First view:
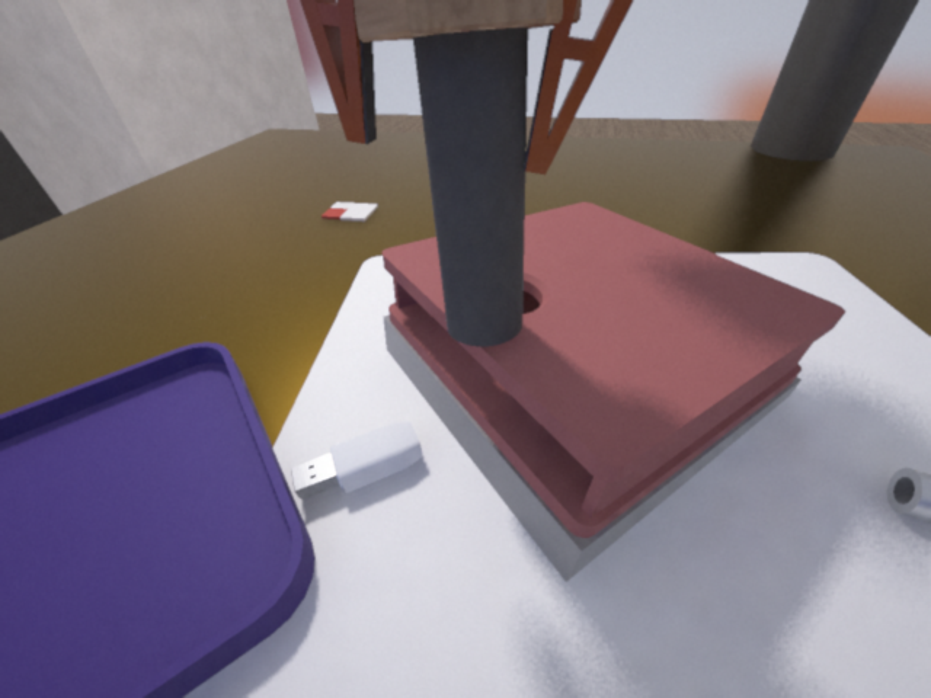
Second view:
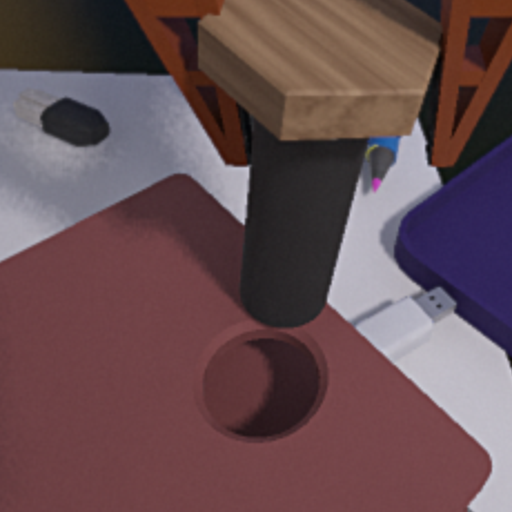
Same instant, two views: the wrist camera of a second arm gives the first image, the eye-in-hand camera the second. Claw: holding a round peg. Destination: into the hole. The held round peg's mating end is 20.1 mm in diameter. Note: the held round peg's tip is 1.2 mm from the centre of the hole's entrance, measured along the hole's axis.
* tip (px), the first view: (484, 324)
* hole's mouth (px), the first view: (504, 290)
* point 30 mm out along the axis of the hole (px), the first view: (514, 189)
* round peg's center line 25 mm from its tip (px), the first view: (480, 232)
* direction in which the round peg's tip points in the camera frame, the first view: [0.07, 0.79, 0.60]
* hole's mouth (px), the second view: (261, 375)
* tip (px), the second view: (284, 289)
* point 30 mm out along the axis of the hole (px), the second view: (256, 288)
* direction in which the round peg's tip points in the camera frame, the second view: [-0.18, 0.70, 0.69]
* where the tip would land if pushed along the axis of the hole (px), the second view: (284, 292)
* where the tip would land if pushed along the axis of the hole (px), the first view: (484, 327)
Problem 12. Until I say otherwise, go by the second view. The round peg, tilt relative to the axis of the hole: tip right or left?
left
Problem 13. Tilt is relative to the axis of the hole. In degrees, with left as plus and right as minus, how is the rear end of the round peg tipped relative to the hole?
-6°
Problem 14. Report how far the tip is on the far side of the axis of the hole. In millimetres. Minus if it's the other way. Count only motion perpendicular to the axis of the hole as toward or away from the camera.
20.2
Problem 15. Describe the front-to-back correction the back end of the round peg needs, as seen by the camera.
Leaning away from the camera
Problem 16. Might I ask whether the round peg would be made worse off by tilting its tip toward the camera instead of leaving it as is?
No
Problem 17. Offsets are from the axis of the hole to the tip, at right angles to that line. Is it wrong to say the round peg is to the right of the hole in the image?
No
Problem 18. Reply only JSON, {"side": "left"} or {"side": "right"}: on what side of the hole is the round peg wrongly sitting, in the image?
{"side": "right"}
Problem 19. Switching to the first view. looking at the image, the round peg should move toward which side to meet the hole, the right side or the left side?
the right side
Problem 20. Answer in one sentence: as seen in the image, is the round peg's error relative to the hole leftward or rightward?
Its error is leftward.
